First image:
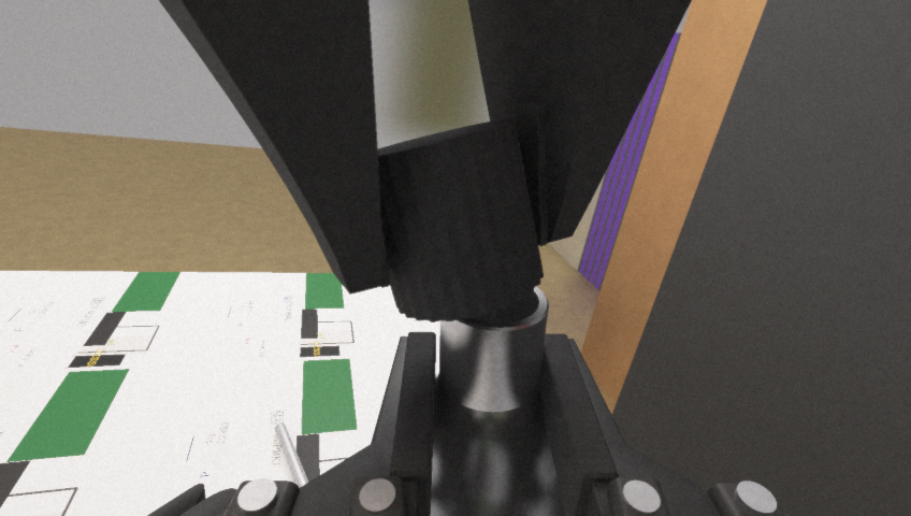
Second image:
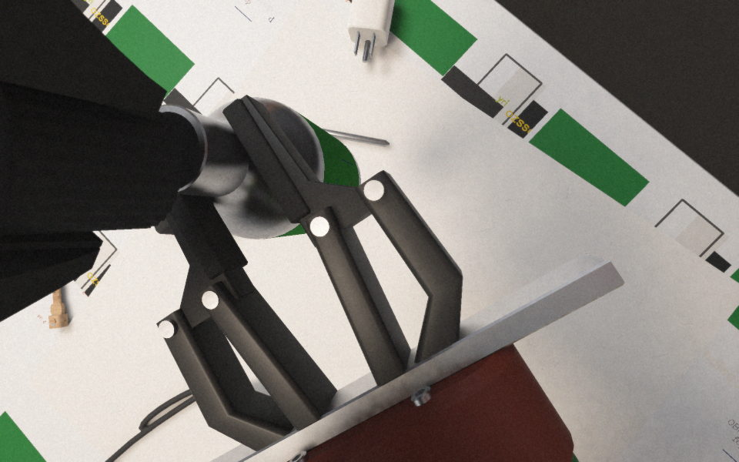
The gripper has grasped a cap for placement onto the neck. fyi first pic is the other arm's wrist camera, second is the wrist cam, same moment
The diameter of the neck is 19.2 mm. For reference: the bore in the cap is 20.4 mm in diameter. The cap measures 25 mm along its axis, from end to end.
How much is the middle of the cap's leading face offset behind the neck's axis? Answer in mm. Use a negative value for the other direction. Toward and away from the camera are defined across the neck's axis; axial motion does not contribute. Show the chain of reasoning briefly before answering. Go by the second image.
The second image: leading end at [143, 168], neck at [167, 148]
The first image: leading end at [468, 285], neck at [494, 297]
Let g be the gap along the axis, d the offset away from the second image's camera, and s the offset downward in the second image
s ≈ 5.1 mm
In the second image it looks 3.6 mm out along the axis: 0.65 g + 0.76 d - 0.03 s = 3.6
In the first image it looks -4.4 mm across the axis (right is positive): -0.8 d - 0.6 s = -4.4
Solving: g = 3.8 mm, d = 1.7 mm
Final answer: +1.7
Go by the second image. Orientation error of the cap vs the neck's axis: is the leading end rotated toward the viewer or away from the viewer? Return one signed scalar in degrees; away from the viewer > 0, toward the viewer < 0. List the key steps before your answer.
Leading end at [143, 168]
20 mm back along its center line: [20, 157]
If it were straight, that would be at [43, 152]
The difference has a component of 28.1 px away from the viewer
At about 5.02 px/mm, that's 28.1 / 5.02 = 5.6 mm
Its back end leans asin(5.6 / 20) = 16° that way, so its leading end points toward the viewer
Final answer: -16
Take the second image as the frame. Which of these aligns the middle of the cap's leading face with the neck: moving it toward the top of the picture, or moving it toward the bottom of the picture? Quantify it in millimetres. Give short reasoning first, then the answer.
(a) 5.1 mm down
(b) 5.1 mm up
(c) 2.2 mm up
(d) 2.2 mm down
Leading end at [143, 168], neck at [167, 148]
Gap along the axis ≈ 3.8 mm
Pushed straight on, it lands at [156, 170]
Its miss has a component of 23.4 px toward the bottom of the picture
Scale that way ≈ 4.62 px/mm
Offset = 23.4 / 4.62 = 5.1 mm
Final answer: b
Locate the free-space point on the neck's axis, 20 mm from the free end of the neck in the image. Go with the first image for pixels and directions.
[502, 188]
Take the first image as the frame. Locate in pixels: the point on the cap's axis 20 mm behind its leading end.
[440, 168]
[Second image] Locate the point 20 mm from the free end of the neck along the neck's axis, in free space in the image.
[79, 127]
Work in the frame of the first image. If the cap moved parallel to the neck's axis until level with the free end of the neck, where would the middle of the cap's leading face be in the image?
[468, 304]
